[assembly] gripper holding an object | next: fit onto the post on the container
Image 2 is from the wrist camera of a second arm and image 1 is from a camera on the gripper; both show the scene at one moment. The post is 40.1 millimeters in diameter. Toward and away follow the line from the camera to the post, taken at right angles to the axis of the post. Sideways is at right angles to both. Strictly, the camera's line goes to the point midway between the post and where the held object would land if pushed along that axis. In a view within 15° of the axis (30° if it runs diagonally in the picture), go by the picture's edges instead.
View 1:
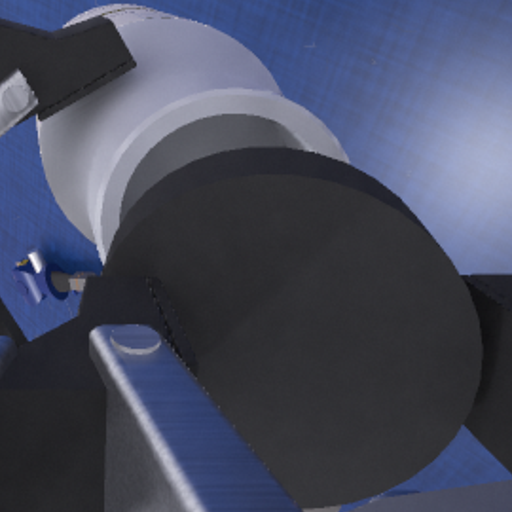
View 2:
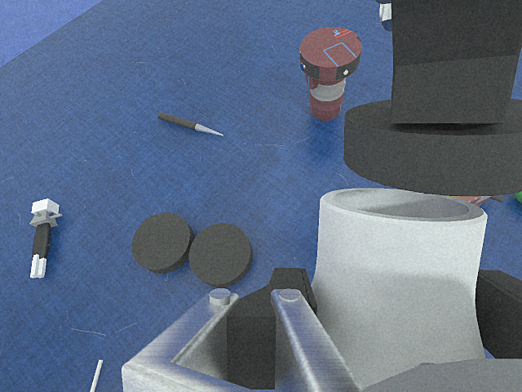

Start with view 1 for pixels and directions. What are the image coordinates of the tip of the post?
(228, 220)

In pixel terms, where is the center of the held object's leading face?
(265, 302)

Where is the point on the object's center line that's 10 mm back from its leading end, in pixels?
(272, 341)

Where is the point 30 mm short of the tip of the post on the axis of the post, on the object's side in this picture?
(309, 316)

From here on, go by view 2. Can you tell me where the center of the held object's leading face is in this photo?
(434, 158)

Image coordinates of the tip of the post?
(396, 200)

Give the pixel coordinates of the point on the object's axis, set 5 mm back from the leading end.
(437, 139)

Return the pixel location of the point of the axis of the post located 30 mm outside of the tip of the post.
(408, 83)

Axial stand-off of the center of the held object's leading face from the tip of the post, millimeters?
11.6 mm

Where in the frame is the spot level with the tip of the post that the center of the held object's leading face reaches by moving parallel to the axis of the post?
(428, 203)

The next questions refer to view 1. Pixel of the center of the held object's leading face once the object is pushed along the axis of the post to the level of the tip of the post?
(239, 267)

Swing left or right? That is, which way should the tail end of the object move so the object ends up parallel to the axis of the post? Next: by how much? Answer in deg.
14.5° right

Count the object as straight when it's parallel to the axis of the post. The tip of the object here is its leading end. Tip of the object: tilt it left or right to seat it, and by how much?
Left by 14.5°

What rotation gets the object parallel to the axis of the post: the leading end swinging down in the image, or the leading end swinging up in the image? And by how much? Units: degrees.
1.9° down

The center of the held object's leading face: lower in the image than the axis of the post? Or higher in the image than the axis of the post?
lower

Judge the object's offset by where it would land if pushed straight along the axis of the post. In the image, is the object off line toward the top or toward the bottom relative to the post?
Toward the bottom

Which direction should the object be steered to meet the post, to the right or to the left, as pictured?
It should be steered to the left.

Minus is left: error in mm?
2.1 mm
